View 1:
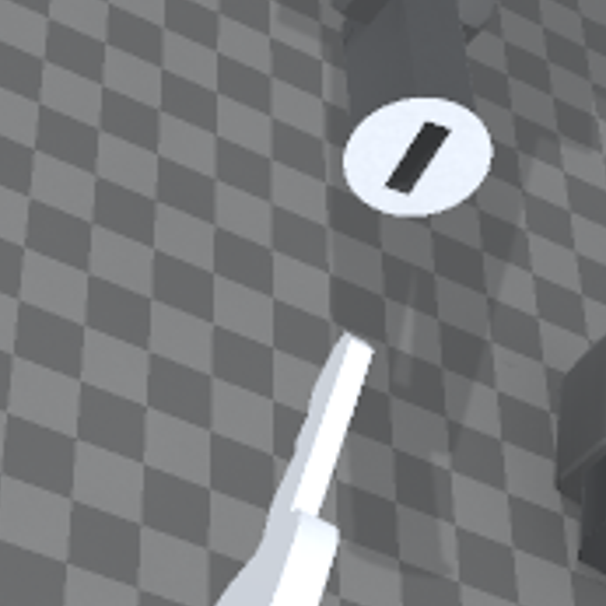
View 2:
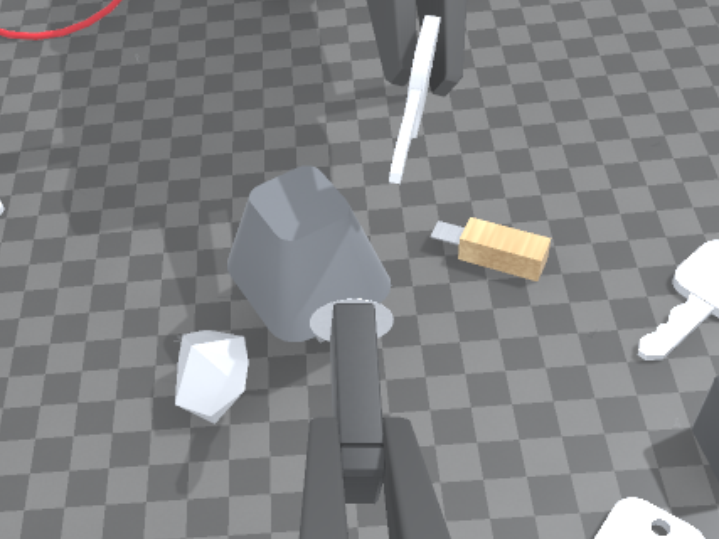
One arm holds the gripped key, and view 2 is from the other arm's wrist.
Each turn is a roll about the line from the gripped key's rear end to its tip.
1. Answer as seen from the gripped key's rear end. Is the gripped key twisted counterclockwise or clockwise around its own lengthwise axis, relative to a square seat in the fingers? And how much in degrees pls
Clockwise, 19 degrees
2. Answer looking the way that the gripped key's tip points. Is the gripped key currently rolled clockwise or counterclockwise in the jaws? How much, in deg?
Clockwise, 19 degrees
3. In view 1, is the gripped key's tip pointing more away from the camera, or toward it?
Away
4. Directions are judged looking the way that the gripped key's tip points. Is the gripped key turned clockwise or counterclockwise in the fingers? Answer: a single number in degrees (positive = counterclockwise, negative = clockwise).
-19
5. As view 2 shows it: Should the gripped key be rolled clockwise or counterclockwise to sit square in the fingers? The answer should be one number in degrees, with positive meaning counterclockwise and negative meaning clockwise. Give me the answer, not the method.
-19
